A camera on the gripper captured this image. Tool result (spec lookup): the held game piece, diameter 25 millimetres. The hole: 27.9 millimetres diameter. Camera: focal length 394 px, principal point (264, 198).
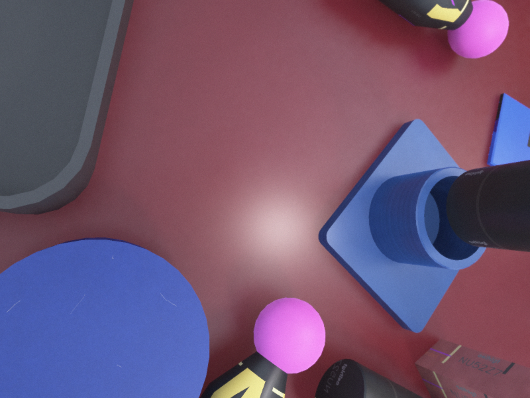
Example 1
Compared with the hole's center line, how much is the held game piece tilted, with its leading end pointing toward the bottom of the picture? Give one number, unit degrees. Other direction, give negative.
-1

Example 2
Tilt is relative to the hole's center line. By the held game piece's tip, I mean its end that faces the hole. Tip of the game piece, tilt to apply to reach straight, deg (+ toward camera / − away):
11°

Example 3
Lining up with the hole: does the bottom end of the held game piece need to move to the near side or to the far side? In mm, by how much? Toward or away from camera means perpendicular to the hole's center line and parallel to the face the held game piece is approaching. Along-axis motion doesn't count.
near side, 3.5 mm
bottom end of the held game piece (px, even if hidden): (479, 207)
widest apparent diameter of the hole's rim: 84 px
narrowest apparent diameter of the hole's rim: 62 px
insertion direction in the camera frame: [-0.38, 0.07, 0.92]
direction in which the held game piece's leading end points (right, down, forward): [-0.20, 0.04, 0.98]

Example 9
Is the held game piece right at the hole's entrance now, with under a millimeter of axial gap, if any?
no
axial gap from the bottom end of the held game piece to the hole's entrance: 6.0 mm
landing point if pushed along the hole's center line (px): (463, 208)
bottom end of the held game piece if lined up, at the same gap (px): (472, 217)
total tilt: 11°
